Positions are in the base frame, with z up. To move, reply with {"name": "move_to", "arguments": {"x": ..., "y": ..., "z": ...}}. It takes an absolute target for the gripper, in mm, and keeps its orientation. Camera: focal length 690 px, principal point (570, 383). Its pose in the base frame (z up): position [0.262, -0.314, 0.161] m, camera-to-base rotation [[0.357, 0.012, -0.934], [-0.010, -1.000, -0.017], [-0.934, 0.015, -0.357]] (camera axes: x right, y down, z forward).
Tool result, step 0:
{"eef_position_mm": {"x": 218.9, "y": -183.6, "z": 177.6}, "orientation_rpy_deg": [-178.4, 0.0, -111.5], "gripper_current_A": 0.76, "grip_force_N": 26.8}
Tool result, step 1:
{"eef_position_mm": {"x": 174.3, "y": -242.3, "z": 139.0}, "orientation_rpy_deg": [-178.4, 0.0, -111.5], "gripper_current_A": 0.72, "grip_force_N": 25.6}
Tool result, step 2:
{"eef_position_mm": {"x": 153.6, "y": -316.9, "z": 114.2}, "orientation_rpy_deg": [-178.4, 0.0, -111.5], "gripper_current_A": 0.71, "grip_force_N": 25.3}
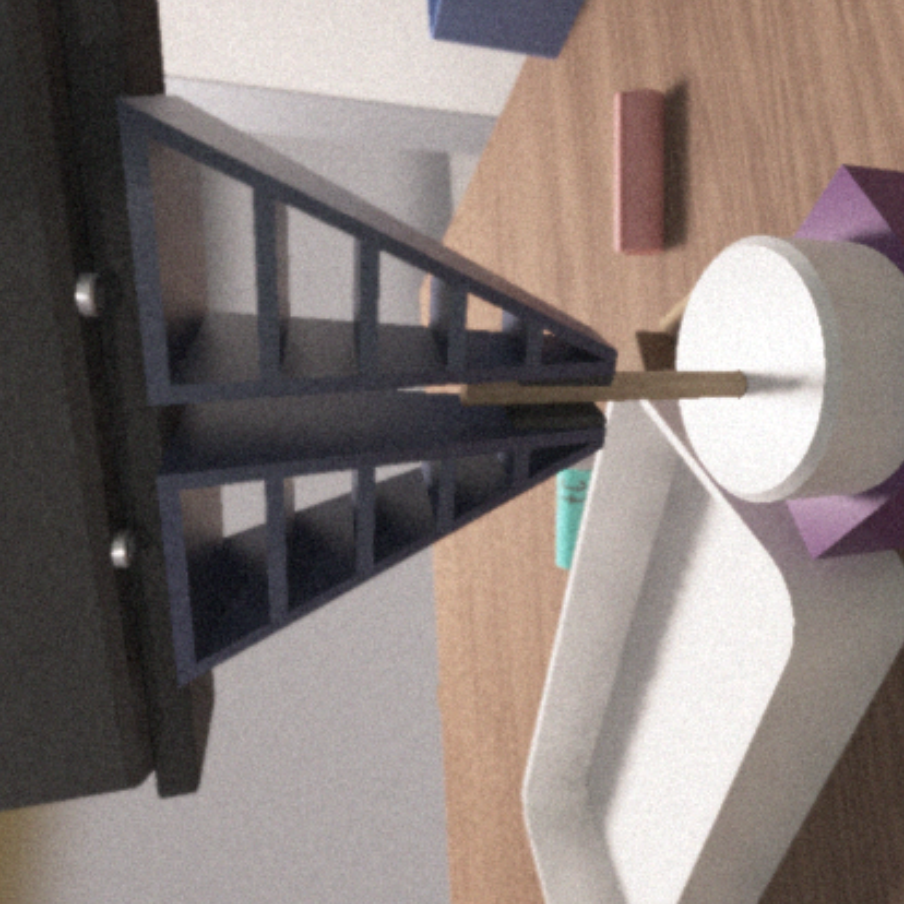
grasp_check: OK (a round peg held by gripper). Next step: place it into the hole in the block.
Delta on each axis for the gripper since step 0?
{"x": -65.3, "y": -133.3, "z": -63.4}
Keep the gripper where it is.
{"name": "move_to", "arguments": {"x": 153.6, "y": -316.9, "z": 114.2}}
